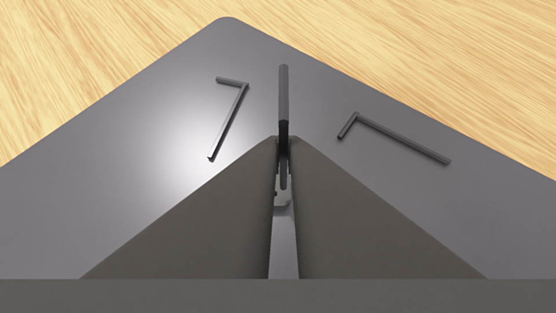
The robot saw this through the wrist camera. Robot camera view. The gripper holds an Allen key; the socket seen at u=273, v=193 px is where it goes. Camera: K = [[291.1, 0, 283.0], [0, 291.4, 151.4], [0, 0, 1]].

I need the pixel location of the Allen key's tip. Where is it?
[283, 187]

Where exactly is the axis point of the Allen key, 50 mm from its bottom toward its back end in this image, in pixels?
[283, 150]

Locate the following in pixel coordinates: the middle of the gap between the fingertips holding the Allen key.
[283, 149]

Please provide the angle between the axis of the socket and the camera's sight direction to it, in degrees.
23°

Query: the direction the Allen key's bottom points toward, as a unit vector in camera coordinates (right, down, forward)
[0.00, 0.47, 0.88]

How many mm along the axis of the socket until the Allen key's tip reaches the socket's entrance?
11 mm

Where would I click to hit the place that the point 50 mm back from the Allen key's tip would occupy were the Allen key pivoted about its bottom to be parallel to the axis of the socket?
[283, 145]

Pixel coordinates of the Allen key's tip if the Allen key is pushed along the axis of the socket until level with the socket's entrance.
[283, 193]

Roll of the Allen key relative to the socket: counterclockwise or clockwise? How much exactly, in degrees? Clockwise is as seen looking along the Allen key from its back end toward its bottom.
Unclear from this view: probably between 26° clockwise and 8° counterclockwise. A closer look or another angle would help.

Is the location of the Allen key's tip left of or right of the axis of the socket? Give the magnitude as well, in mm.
Right, 7 mm

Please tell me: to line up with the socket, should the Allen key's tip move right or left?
Left

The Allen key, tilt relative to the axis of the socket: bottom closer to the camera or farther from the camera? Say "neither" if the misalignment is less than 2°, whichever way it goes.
Farther

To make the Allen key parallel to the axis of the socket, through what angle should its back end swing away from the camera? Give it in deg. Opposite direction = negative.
3
